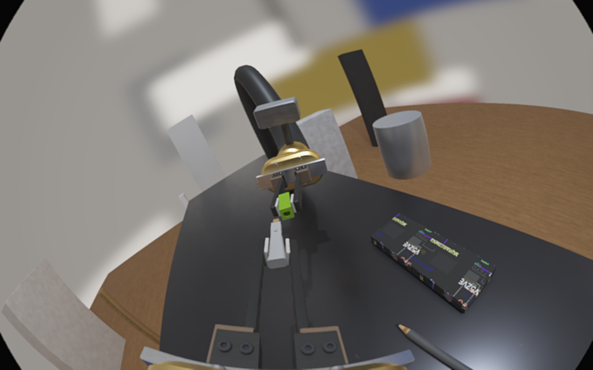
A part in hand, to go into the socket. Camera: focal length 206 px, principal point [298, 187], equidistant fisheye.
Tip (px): [276, 220]
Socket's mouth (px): [286, 213]
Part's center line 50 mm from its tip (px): [276, 257]
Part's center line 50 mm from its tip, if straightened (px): [276, 257]
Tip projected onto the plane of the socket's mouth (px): [276, 216]
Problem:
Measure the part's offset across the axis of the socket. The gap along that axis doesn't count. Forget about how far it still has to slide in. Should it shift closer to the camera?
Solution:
Yes
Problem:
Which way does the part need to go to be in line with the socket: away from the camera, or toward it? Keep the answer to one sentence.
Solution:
It needs to go toward the camera.
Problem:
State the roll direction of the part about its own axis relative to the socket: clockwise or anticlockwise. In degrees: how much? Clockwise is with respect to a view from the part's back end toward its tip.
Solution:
Can't tell exactly from this view: probably between 17 degrees clockwise and 24 degrees anticlockwise. I'd look again from closer, or from another side.
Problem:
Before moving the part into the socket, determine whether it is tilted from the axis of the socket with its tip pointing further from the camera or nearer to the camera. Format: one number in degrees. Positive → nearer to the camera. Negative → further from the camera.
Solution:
0
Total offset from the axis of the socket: 9.9 mm
